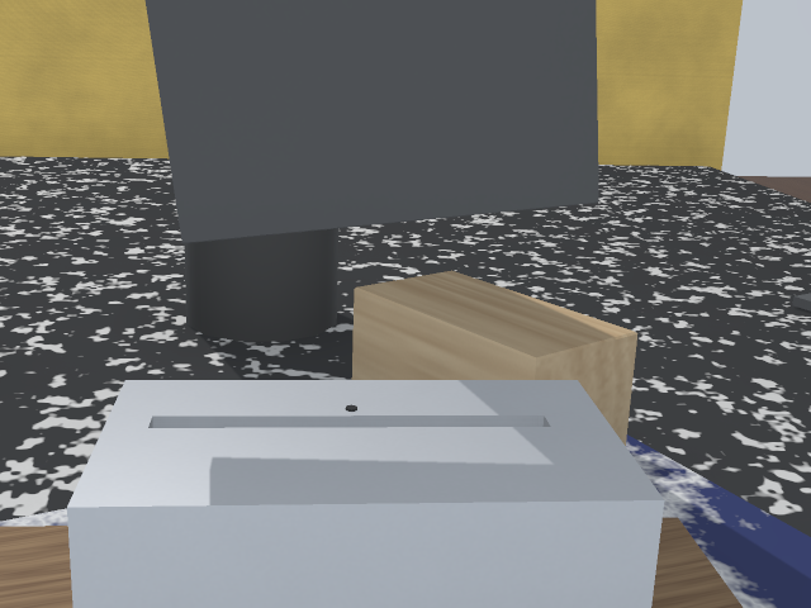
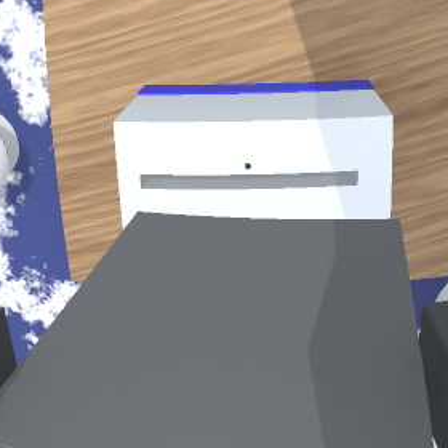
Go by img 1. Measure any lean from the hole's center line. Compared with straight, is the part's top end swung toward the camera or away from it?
The top end is swung toward the camera.
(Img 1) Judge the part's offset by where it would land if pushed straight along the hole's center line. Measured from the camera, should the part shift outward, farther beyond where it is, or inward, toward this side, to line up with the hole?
Inward
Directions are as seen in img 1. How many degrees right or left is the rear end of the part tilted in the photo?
7° left.
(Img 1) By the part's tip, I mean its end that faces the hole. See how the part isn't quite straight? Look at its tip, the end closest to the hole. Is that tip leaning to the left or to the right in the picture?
Right
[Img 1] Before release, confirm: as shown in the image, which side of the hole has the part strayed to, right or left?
Right
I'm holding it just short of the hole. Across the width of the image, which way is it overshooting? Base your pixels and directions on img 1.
To the right.
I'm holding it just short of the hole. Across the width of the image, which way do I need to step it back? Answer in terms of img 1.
To the left.
